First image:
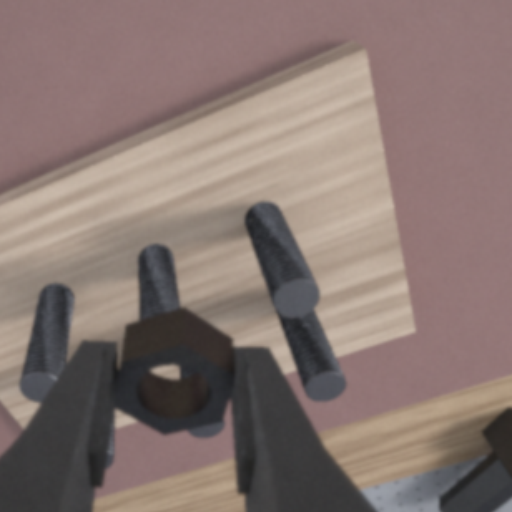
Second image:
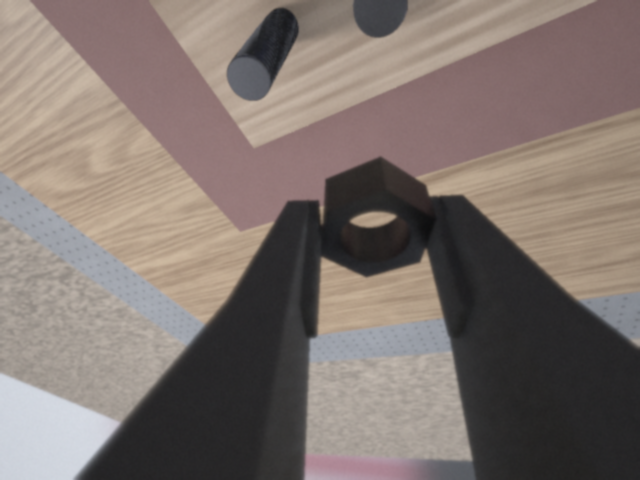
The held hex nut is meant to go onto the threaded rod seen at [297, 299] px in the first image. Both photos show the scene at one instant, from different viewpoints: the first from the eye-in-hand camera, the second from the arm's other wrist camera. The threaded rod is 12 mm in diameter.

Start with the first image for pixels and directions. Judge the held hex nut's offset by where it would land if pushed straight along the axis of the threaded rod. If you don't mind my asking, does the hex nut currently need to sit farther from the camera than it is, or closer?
farther
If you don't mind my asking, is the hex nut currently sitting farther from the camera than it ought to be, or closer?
closer
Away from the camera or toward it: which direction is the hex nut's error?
Toward the camera.
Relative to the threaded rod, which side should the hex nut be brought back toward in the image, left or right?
Right
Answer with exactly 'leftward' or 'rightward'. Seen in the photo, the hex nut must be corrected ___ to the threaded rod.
rightward
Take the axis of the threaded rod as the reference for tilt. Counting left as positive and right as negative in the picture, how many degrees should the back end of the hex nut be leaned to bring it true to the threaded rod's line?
-5°
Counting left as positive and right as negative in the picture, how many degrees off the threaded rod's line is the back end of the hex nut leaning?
5°
